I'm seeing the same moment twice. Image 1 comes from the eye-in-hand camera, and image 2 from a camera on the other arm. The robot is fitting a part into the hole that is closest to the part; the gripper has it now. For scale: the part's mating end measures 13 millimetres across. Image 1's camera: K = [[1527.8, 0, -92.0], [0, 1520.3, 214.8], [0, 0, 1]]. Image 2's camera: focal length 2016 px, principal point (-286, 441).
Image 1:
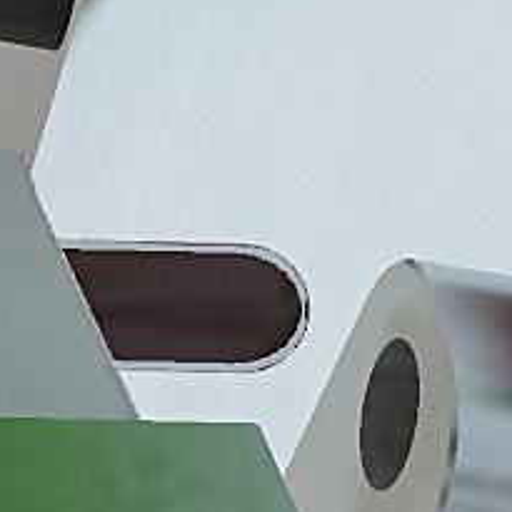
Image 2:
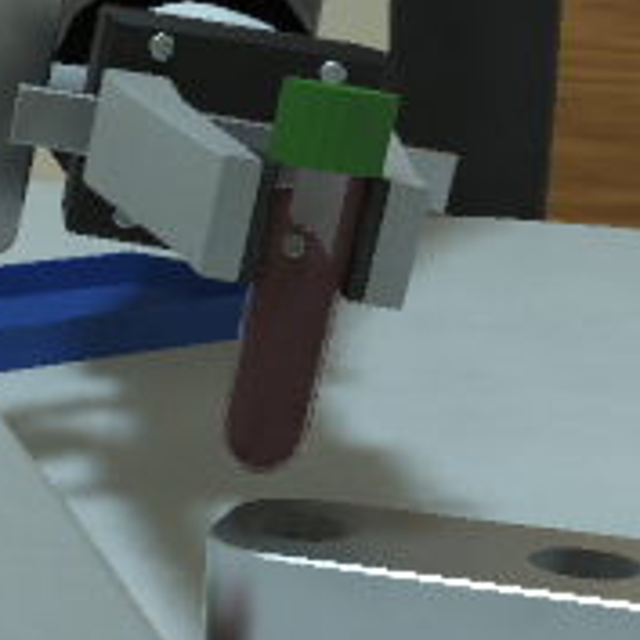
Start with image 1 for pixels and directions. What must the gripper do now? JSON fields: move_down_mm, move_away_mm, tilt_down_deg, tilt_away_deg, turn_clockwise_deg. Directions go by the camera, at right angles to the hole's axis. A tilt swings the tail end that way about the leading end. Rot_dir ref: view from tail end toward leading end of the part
{"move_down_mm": 8.8, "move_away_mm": -0.5, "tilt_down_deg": -8, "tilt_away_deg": -3, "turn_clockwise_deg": 0}
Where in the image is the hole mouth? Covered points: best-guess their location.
(388, 414)
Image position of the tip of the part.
(307, 309)
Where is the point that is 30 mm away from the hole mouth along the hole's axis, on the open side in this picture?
(89, 363)
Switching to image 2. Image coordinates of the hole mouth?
(302, 527)
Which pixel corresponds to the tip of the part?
(253, 471)
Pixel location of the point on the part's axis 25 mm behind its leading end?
(291, 308)
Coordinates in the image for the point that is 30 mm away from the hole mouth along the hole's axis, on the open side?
(315, 332)
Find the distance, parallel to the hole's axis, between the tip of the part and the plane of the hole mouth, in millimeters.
9.4 mm
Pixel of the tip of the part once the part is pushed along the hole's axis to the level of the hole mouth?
(250, 532)
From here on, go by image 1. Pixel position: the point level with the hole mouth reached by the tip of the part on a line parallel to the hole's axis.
(400, 325)
